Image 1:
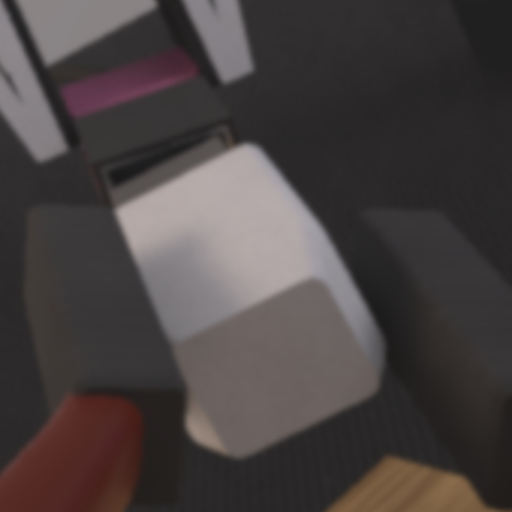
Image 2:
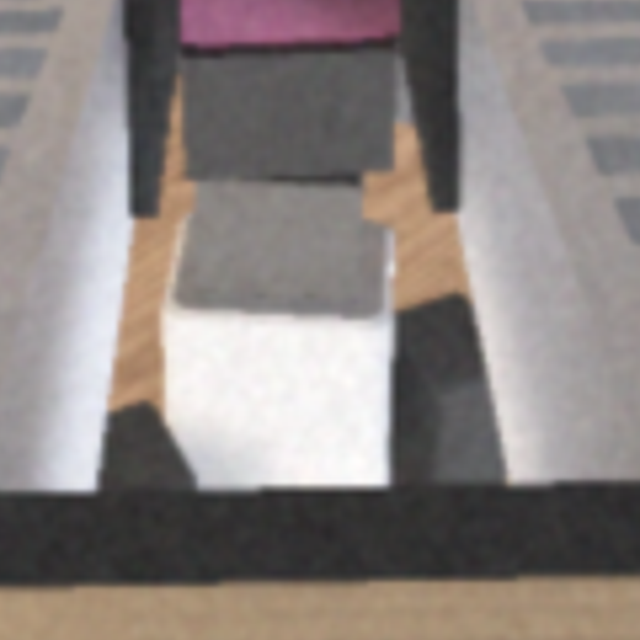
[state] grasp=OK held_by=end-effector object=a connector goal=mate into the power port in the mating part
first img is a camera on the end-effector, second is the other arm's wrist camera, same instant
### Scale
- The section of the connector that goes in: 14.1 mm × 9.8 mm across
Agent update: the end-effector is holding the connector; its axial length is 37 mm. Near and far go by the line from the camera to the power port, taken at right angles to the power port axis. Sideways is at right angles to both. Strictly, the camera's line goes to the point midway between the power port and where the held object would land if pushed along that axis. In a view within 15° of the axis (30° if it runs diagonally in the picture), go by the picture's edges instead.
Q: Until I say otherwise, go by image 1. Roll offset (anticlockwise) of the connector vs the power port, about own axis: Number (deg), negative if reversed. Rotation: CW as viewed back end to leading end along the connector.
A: 9
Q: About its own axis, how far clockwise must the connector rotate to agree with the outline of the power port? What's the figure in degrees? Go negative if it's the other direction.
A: 9
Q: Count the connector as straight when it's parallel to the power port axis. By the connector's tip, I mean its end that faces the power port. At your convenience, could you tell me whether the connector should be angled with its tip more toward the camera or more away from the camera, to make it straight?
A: Toward
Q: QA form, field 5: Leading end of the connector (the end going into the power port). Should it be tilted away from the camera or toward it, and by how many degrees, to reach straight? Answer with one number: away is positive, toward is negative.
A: -7°
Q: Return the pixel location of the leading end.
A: (183, 199)
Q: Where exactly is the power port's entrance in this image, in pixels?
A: (177, 188)
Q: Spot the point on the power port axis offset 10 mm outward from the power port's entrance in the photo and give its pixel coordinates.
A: (200, 232)
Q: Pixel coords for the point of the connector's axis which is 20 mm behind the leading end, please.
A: (226, 277)
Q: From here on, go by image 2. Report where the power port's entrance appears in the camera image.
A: (283, 125)
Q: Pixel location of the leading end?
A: (282, 151)
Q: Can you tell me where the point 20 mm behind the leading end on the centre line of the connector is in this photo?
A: (281, 342)
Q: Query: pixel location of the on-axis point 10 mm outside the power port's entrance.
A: (282, 215)
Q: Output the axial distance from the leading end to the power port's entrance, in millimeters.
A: 2.7 mm
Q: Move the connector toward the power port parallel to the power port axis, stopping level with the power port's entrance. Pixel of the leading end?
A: (283, 126)
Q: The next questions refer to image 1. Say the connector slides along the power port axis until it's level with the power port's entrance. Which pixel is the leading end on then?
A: (177, 187)
